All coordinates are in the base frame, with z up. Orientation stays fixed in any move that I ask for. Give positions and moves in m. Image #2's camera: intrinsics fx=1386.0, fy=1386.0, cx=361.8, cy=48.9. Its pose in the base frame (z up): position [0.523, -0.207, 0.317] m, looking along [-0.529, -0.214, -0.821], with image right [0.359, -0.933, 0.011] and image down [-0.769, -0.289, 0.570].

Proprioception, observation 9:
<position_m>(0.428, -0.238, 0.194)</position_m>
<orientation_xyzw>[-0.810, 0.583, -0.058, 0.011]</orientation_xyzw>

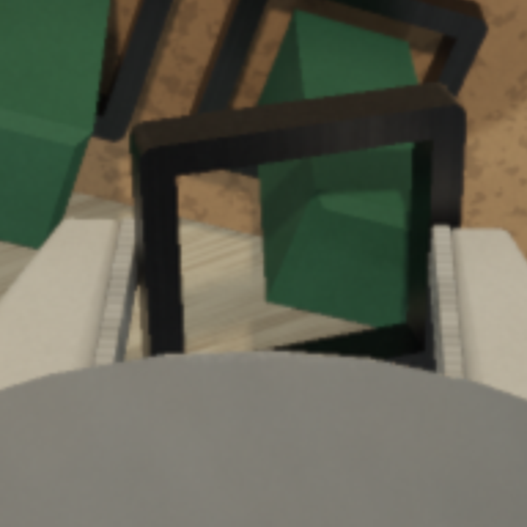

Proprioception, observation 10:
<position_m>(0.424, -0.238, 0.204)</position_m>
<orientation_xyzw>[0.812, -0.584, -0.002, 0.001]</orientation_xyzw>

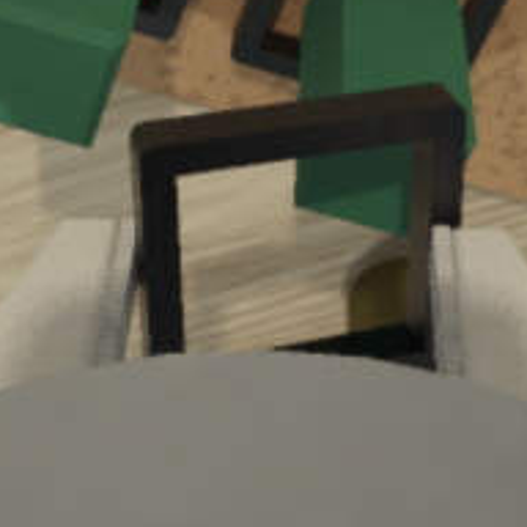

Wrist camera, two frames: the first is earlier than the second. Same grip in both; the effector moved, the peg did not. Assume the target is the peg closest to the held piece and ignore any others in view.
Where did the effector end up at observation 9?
(0.428, -0.238, 0.194)
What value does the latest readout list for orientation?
[0.812, -0.584, -0.002, 0.001]
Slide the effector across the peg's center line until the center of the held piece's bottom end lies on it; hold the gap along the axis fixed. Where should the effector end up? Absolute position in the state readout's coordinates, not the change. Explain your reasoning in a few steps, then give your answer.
Now at (0.424, -0.238, 0.204)
Move by (-0.001, -0.012, 0.000)
x: 0.424 - 0.001 = 0.423
y: -0.238 - 0.012 = -0.250
z: 0.204 + 0.000 = 0.204
=> (0.423, -0.250, 0.204)
